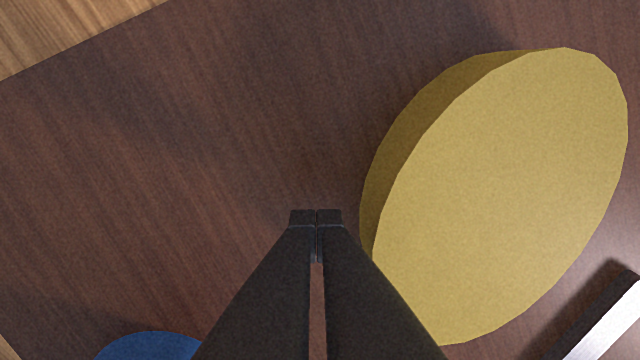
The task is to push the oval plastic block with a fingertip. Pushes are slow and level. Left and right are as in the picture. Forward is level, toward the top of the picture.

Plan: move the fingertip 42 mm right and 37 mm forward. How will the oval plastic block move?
It slides, and turns clockwise by about 20° (seen from above).

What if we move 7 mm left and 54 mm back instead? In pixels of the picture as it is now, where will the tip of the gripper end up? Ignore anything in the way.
(300, 336)

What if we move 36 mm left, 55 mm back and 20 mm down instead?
(243, 310)
